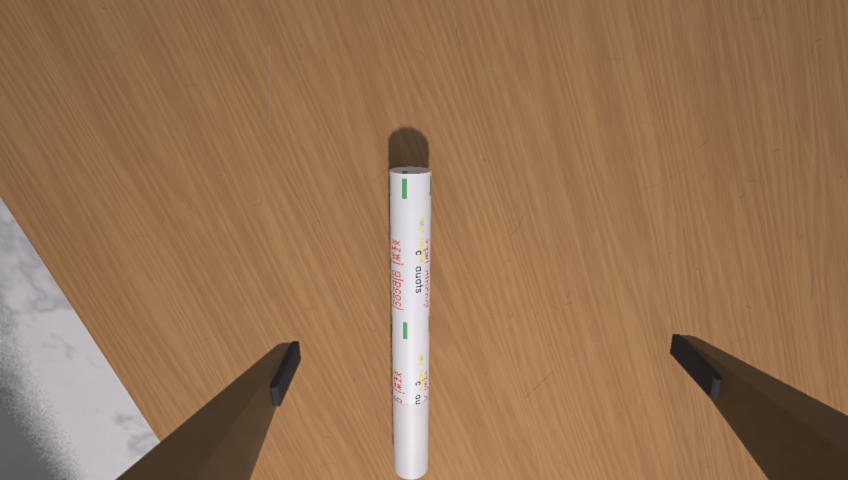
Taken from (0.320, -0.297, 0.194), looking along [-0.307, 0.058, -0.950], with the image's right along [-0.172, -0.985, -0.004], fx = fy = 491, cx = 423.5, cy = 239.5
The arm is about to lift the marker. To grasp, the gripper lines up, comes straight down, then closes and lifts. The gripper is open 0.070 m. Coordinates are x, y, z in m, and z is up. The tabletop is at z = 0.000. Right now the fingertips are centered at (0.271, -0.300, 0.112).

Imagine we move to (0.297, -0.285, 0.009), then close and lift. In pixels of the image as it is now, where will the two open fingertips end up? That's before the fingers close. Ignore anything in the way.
(312, 150) and (498, 146)

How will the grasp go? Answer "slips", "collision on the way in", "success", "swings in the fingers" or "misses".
misses
